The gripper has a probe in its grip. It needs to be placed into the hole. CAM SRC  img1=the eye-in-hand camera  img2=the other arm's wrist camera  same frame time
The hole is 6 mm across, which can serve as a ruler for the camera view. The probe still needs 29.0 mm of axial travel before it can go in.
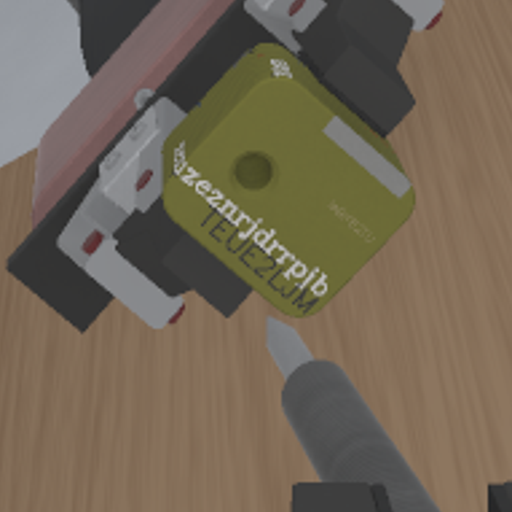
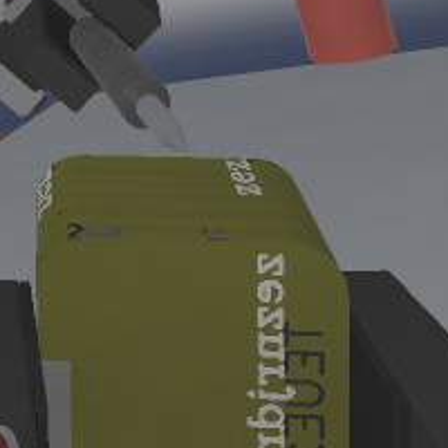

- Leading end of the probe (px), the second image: [185, 151]
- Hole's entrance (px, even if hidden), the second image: [173, 235]

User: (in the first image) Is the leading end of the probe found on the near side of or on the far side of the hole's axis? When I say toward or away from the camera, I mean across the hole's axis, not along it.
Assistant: Far side

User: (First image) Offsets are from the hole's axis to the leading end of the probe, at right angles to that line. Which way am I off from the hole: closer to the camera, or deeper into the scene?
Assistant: Deeper into the scene.

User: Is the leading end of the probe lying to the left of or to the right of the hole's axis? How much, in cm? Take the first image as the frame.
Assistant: Left, 0.20 cm
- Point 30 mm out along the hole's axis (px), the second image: [144, 119]

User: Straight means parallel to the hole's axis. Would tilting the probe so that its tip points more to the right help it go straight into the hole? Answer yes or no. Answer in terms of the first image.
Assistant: yes

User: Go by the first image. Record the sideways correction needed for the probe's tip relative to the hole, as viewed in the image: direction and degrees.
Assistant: Right, 11.1°
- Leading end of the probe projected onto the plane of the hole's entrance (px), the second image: [223, 272]
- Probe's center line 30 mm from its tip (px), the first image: [347, 445]
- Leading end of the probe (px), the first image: [268, 318]
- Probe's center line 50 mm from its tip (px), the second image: [99, 49]

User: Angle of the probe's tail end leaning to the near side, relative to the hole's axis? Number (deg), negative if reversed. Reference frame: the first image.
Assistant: +3.1

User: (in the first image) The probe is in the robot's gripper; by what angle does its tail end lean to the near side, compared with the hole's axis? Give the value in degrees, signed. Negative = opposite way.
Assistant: +3.1
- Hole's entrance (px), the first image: [254, 174]
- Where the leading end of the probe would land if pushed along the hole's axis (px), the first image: [249, 217]
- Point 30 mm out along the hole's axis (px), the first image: [274, 272]

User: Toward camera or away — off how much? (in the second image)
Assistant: 5.5 mm away from the camera.

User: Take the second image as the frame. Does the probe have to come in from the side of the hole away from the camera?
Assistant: Yes
